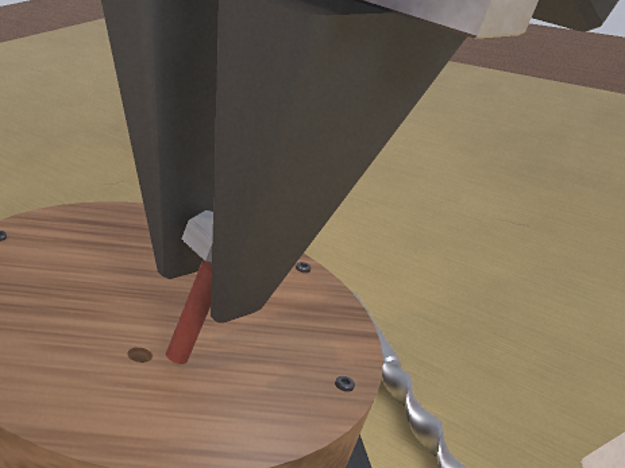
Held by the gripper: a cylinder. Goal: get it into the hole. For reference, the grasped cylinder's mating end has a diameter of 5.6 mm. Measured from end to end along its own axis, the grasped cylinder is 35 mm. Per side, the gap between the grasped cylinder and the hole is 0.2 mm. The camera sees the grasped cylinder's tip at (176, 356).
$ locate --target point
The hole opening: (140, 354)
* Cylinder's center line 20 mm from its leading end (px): (205, 286)
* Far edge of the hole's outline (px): (141, 346)
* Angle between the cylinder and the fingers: 10.9°
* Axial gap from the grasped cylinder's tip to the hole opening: 2.1 mm
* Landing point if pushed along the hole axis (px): (175, 363)
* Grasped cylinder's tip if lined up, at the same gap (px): (141, 347)

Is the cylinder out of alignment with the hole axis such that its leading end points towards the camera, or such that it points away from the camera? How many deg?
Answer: Towards, 4.8°

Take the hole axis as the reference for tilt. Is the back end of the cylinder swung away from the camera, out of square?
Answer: Yes

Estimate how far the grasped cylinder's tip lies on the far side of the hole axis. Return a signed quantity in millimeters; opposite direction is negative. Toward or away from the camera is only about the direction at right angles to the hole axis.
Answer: -1.3

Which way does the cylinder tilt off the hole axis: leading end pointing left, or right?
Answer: Left
